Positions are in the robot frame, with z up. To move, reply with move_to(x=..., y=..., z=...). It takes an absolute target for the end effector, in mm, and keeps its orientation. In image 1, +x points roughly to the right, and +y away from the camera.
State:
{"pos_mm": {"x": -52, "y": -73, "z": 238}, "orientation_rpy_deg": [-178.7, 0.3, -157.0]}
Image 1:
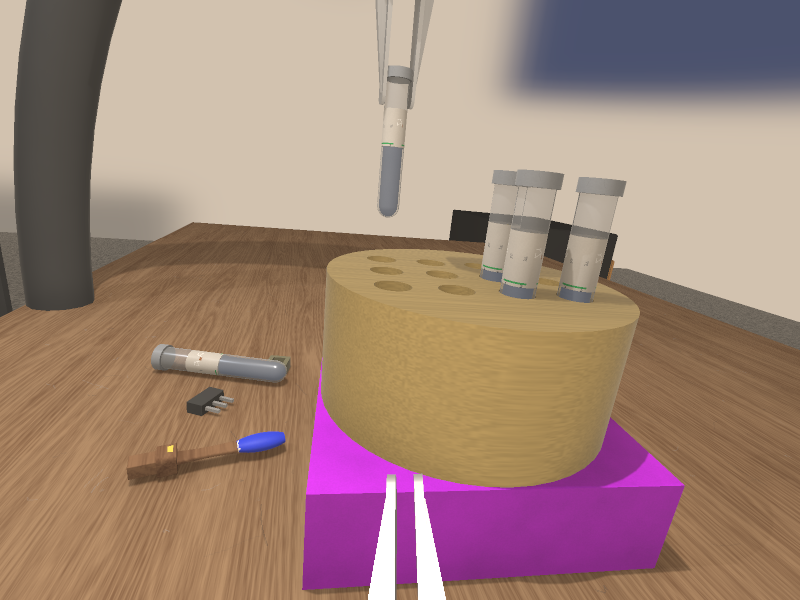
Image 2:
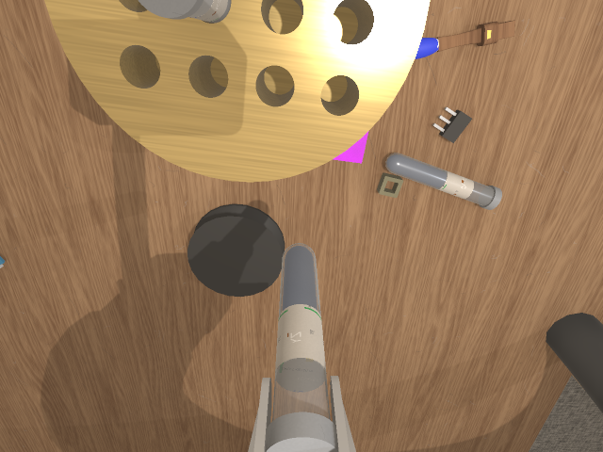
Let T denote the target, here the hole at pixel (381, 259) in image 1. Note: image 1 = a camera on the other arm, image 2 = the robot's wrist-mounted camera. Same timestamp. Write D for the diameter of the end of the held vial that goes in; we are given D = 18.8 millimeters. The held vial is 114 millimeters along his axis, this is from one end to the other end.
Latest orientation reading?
[-178.7, 0.3, -157.0]
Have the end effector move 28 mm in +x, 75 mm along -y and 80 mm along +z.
move_to(x=-24, y=-148, z=318)
